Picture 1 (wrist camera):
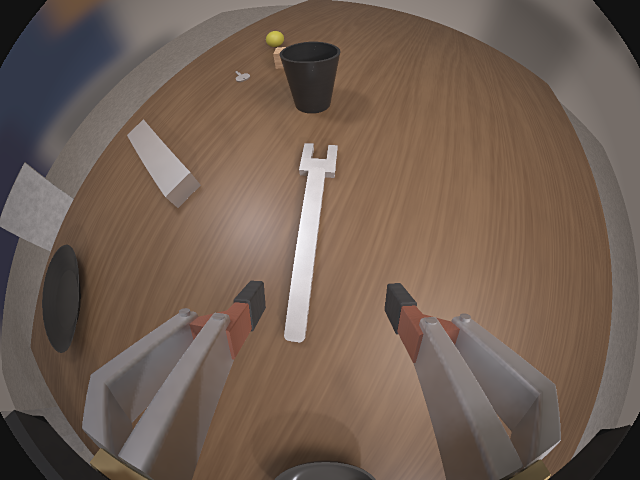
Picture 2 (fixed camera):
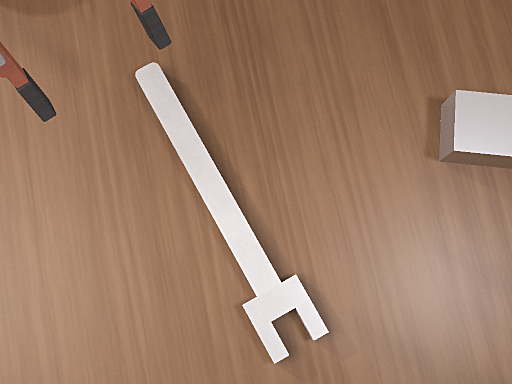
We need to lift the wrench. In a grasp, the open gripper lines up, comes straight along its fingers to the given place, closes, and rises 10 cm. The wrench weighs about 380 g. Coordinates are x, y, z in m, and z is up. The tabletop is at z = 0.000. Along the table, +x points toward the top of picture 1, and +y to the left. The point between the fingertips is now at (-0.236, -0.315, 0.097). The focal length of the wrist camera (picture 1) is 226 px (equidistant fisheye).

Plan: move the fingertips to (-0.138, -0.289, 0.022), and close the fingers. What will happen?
The fingers miss it, and close on air.
